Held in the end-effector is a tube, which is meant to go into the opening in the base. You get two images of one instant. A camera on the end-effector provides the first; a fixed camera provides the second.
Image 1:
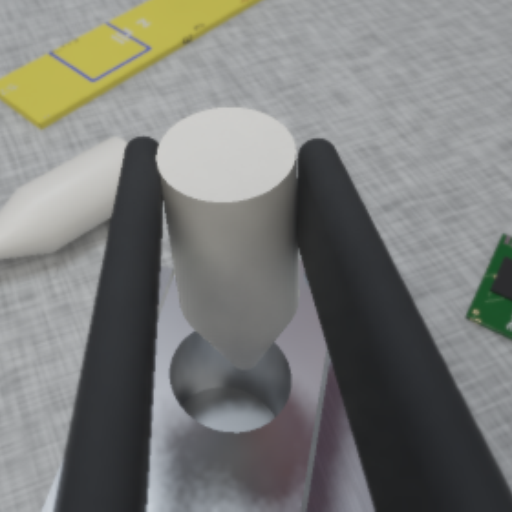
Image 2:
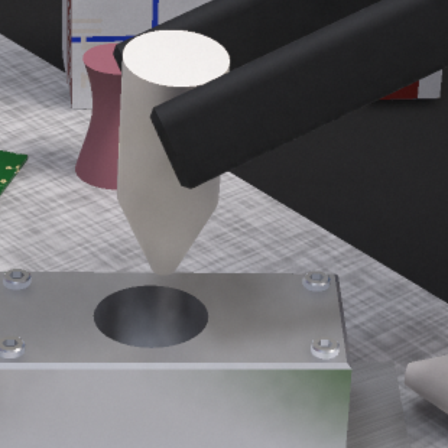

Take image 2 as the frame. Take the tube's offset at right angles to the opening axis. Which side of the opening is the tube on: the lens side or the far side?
the far side
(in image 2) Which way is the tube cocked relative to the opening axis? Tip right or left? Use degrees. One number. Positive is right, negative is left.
-2
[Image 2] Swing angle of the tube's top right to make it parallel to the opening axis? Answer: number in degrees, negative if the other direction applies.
-2
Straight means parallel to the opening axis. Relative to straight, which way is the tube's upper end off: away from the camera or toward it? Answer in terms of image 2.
Its upper end is off toward the camera.
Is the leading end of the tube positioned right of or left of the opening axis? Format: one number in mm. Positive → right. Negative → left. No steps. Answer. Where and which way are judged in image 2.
2.4
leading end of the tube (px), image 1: (244, 357)
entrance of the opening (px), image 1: (230, 374)
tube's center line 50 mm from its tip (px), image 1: (227, 170)
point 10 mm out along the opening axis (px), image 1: (232, 344)
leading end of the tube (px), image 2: (163, 267)
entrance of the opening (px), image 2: (151, 316)
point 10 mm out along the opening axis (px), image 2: (152, 277)
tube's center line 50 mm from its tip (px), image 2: (175, 74)
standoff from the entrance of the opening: 10.6 mm
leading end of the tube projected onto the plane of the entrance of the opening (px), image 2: (162, 308)
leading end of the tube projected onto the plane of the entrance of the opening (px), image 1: (241, 388)
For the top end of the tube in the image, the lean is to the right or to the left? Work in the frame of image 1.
left
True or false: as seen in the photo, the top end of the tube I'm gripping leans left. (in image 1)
True
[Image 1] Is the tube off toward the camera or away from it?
toward
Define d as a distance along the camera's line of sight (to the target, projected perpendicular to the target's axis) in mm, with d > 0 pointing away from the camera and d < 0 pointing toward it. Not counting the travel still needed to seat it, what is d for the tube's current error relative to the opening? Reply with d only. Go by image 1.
-2.9
